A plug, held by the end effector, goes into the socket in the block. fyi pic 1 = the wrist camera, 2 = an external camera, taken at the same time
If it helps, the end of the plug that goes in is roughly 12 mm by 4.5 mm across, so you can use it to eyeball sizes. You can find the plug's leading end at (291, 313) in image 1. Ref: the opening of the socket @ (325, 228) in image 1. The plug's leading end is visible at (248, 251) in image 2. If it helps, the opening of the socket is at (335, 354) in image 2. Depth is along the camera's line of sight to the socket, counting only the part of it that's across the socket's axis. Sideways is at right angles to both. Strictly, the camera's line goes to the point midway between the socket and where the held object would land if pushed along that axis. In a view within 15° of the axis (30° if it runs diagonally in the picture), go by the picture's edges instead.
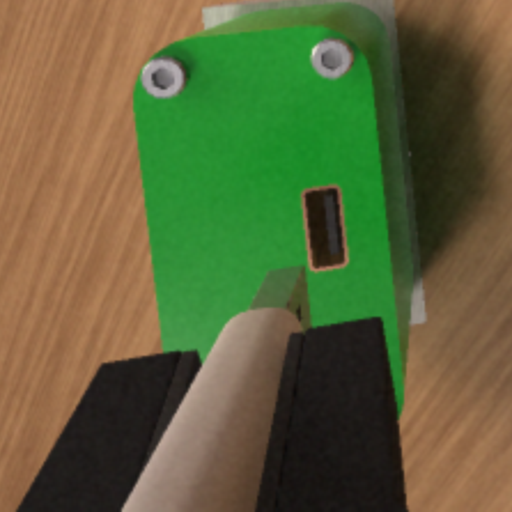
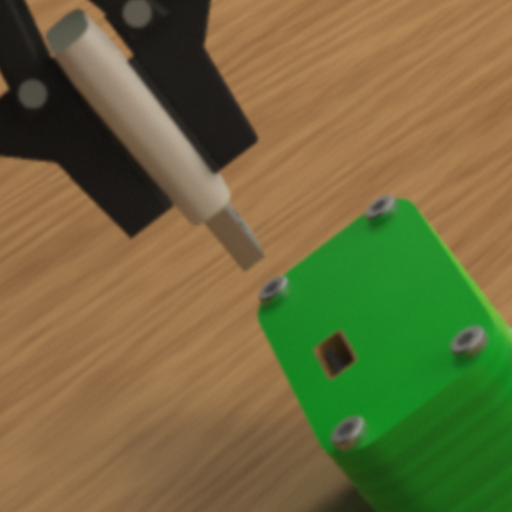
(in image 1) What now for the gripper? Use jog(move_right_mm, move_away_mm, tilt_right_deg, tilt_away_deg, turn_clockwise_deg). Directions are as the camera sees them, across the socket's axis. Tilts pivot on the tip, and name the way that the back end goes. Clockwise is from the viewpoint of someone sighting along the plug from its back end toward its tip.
jog(-0.1, 0.2, 0, 0, 0)
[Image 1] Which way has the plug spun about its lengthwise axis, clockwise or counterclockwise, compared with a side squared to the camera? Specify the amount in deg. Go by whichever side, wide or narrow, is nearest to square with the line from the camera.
27° counterclockwise
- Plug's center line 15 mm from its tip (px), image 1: (260, 393)
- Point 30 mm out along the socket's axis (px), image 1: (282, 334)
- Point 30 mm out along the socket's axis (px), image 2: (234, 232)
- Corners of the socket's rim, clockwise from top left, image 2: (315, 348), (338, 331), (355, 360), (331, 378)
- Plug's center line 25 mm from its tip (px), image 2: (160, 144)
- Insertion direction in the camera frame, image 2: [0.55, 0.67, 0.50]
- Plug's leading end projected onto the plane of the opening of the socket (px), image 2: (334, 355)
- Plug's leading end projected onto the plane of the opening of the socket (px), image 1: (326, 226)
